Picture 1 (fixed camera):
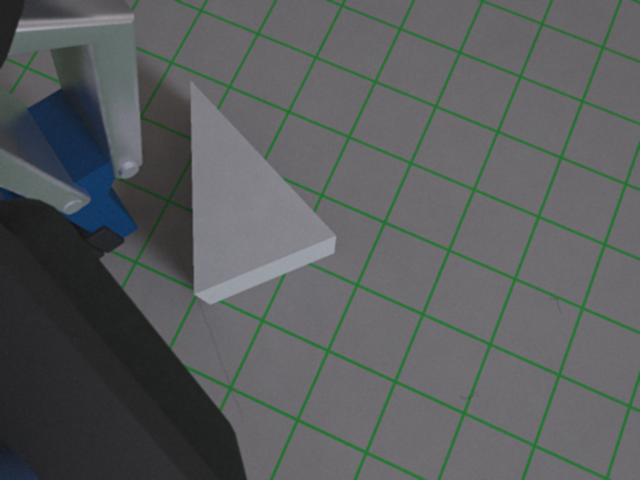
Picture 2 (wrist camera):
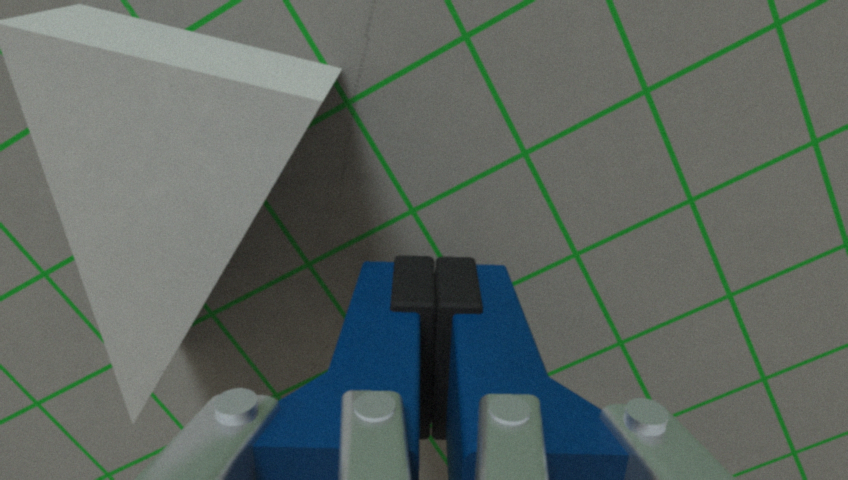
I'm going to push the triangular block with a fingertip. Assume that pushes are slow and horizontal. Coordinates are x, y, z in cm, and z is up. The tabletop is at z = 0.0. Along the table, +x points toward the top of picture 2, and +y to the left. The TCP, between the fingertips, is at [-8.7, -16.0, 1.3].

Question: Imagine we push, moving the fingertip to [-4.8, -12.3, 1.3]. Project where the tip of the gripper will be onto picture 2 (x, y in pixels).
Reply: [181, 98]

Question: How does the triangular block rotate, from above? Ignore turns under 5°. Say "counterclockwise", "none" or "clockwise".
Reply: counterclockwise

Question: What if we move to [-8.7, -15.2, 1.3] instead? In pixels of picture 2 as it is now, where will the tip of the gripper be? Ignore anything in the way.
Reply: [384, 319]

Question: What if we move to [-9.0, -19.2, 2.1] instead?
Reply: [623, 362]

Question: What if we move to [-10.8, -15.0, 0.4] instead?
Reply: [381, 388]
